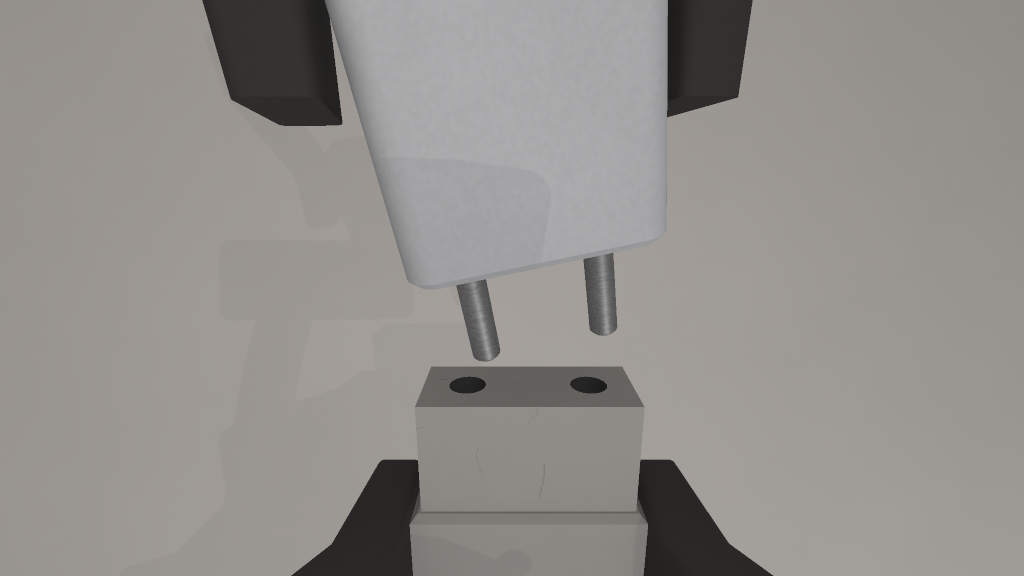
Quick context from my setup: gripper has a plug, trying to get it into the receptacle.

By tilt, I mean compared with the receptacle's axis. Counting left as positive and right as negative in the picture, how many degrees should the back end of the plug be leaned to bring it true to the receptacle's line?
-8°
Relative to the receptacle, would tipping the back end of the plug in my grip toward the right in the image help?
Yes
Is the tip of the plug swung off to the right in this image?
Yes.
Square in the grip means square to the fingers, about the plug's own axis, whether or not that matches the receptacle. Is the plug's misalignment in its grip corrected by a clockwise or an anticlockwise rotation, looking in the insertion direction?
Anticlockwise
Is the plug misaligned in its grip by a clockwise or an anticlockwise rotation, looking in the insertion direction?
Clockwise
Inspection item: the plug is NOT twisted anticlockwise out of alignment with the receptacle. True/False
False
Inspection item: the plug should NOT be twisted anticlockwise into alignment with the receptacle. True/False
True
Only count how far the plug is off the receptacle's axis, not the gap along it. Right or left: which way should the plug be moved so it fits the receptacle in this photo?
left
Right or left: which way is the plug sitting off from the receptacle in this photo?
right
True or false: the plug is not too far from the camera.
False
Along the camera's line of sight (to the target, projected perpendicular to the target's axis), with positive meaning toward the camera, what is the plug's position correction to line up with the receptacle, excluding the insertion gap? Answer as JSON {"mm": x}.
{"mm": 2.6}
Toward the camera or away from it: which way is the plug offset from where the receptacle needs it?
Away
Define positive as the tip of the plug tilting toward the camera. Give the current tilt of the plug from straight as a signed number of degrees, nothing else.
-14
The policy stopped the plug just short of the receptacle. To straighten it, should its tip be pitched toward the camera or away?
Its tip should be pitched toward the camera.
